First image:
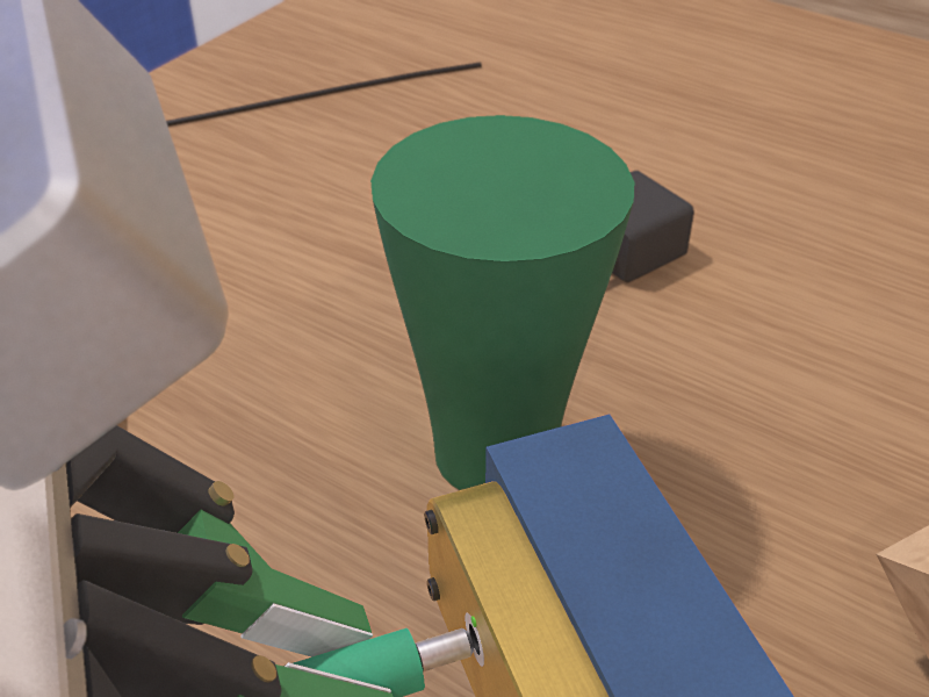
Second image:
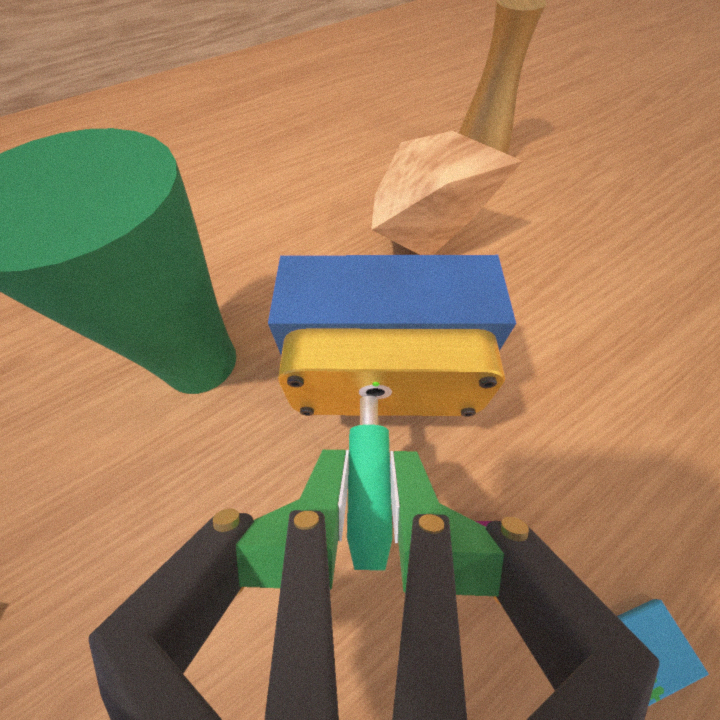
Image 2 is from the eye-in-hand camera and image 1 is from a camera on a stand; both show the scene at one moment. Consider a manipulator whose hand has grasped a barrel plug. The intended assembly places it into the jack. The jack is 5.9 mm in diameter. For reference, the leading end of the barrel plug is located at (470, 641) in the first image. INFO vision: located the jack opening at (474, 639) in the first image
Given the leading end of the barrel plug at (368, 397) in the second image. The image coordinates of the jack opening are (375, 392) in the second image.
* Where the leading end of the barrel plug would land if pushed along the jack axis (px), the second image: (368, 396)
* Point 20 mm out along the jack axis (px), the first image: (370, 672)
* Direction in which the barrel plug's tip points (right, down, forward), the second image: [0.01, -0.86, 0.51]
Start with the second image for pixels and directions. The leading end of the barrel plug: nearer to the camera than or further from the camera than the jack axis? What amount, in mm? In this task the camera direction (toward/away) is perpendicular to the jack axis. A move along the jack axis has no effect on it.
Further, 3 mm
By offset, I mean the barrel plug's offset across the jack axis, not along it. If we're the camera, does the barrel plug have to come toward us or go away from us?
toward us
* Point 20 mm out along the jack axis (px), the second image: (376, 458)
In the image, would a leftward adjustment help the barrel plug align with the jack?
No
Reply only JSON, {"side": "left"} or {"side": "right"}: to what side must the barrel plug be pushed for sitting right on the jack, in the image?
{"side": "right"}
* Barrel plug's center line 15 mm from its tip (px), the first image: (394, 665)
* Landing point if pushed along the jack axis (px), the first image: (470, 640)
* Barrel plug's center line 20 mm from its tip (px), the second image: (369, 462)
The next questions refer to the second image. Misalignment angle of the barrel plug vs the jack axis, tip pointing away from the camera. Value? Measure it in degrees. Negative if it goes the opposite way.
0
